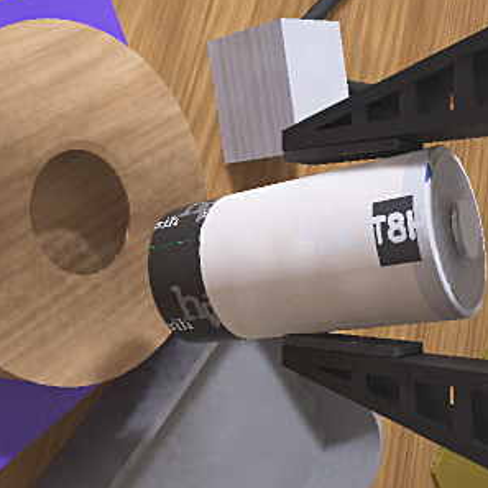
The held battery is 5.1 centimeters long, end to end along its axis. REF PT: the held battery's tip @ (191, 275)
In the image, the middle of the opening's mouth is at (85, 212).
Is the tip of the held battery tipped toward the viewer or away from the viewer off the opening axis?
toward

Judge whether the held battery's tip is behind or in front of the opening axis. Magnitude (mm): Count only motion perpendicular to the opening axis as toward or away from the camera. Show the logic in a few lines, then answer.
Tip at (191, 275), opening at (85, 212)
Gap along the axis ≈ 25.7 mm
Pushed straight in, it lands at (104, 276)
Its miss has a component of 15.1 px away from the viewer
Scale that way ≈ 3.71 px/mm
Offset = 15.1 / 3.71 = 4.1 mm
So: behind, 4.1 mm

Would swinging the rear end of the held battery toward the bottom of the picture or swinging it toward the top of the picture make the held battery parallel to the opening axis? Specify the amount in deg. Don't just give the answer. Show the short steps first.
Tip at (191, 275)
50 mm back along its center line: (460, 230)
If it were straight, that would be at (447, 271)
The difference has a component of 39.2 px toward the top of the picture
At about 6.93 px/mm, that's 39.2 / 6.93 = 5.7 mm
Its rear end leans asin(5.7 / 50) = 7° that way, so its tip points toward the bottom of the picture
So: down, 7 degrees

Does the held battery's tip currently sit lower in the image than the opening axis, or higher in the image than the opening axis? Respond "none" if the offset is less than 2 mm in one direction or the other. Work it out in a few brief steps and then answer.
Tip at (191, 275), opening at (85, 212)
Gap along the axis ≈ 25.7 mm
Pushed straight in, it lands at (104, 276)
Its miss has a component of 65.1 px toward the bottom of the picture
Scale that way ≈ 4.72 px/mm
Offset = 65.1 / 4.72 = 13.8 mm
So: lower
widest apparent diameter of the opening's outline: 127 px
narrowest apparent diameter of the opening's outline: 100 px
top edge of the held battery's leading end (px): (180, 207)
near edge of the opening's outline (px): (31, 213)
